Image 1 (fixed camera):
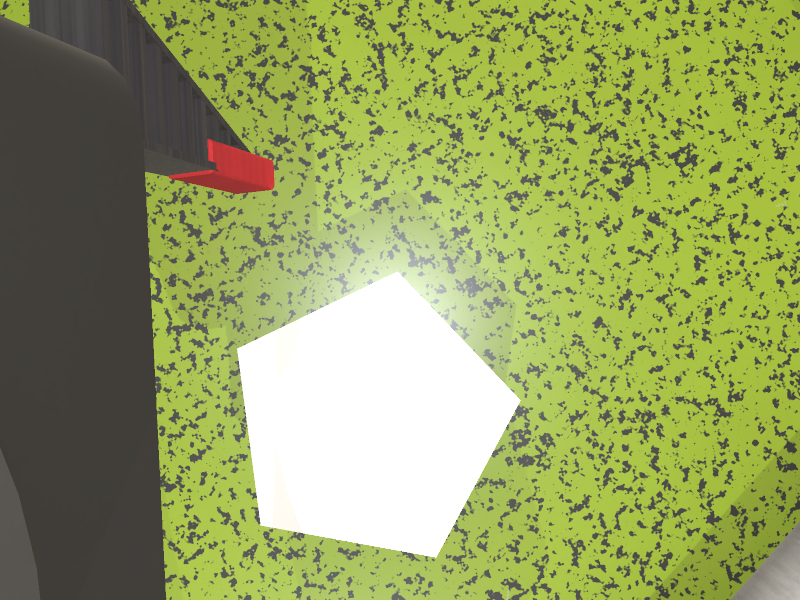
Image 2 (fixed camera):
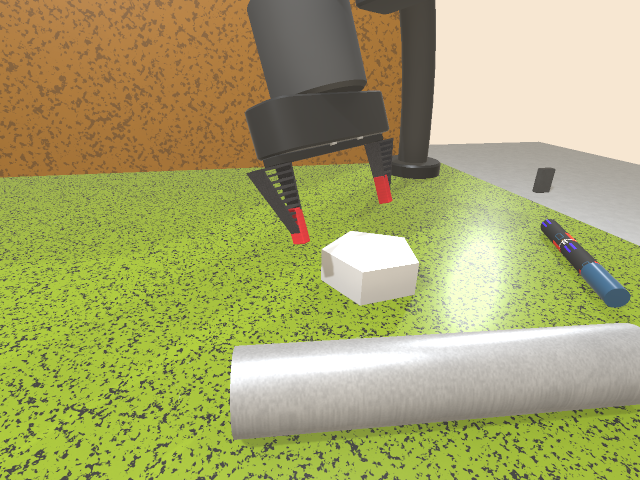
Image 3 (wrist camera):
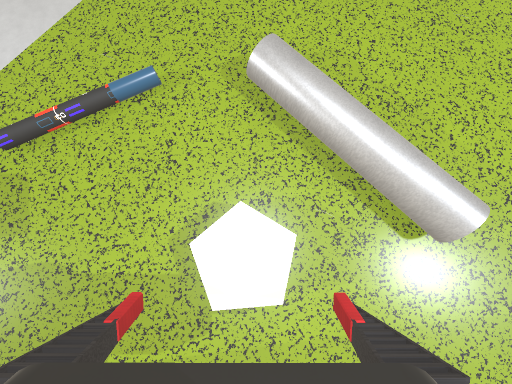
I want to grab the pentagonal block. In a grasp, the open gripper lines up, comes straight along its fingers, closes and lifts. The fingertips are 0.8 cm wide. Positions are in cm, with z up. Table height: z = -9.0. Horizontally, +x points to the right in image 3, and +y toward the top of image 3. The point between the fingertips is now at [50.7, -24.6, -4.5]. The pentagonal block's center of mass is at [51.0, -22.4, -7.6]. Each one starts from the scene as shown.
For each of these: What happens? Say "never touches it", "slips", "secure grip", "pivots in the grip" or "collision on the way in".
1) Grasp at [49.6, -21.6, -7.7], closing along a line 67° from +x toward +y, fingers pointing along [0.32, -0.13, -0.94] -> secure grip
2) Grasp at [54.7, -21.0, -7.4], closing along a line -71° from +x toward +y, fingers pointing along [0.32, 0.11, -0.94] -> slips
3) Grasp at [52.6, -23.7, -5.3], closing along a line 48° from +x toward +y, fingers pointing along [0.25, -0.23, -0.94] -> never touches it
